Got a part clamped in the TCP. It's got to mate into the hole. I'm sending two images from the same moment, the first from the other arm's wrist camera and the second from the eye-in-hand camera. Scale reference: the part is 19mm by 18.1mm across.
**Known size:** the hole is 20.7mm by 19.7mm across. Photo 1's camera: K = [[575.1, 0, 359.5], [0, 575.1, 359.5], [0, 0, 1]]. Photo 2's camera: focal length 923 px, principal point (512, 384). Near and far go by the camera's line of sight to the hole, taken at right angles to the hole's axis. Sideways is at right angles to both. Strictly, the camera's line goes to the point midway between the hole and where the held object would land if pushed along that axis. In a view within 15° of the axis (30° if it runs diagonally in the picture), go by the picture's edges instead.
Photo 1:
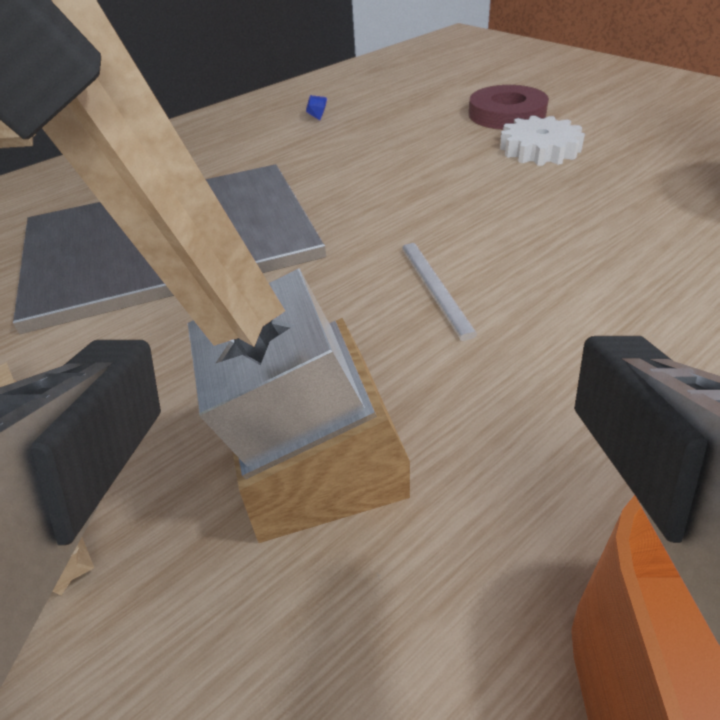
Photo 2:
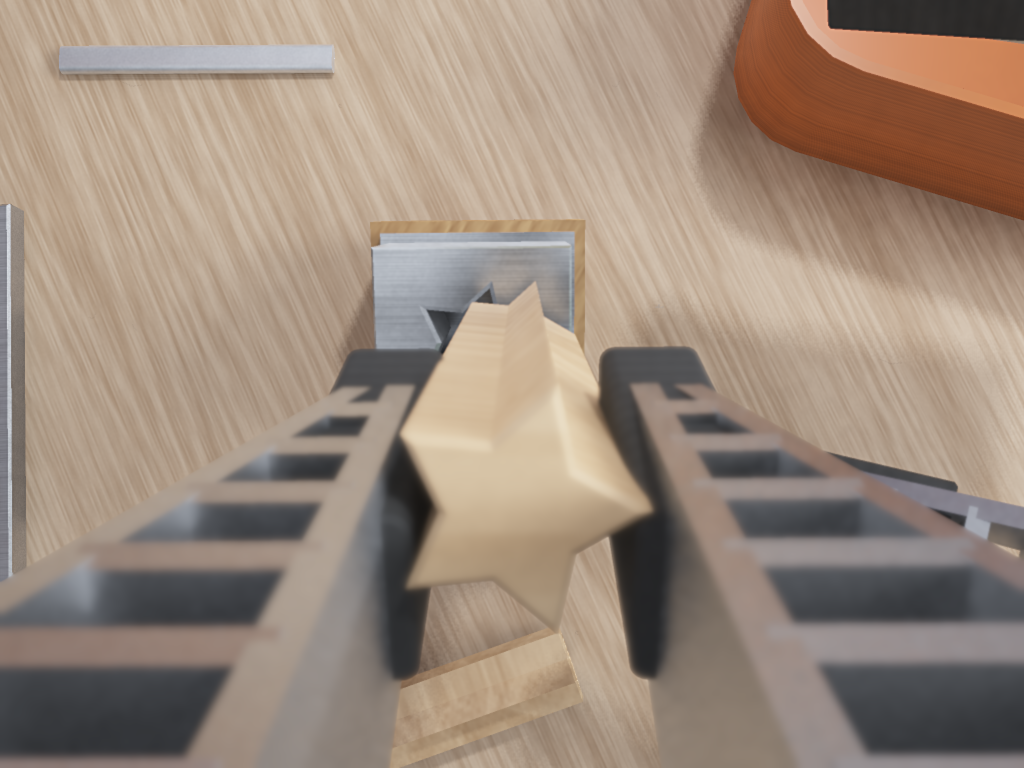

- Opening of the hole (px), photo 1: (252, 335)
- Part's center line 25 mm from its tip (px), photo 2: (517, 356)
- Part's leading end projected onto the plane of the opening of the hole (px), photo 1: (268, 351)

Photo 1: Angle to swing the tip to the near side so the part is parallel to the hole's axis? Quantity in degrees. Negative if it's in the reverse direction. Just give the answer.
0

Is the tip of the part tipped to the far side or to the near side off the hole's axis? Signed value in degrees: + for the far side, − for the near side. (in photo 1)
0
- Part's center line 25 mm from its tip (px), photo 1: (193, 242)
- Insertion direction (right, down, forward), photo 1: [0.33, 0.63, 0.71]
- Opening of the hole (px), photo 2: (472, 343)

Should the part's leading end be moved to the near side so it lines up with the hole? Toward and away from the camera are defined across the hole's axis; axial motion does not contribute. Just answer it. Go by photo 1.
No

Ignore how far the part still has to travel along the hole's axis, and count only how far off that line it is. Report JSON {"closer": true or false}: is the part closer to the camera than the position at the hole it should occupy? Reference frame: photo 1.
{"closer": true}
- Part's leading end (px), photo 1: (248, 322)
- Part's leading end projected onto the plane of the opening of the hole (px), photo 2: (518, 326)
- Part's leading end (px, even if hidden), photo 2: (518, 334)
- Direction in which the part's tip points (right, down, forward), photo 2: [0.01, -0.18, 0.98]
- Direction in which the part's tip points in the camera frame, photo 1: [0.33, 0.63, 0.71]
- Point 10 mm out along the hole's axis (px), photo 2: (469, 350)
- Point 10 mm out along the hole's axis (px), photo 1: (234, 309)

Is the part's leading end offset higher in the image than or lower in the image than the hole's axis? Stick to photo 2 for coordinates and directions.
Higher

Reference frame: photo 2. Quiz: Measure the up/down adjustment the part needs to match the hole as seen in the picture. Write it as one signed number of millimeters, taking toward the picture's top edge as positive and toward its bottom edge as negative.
-3.1 mm
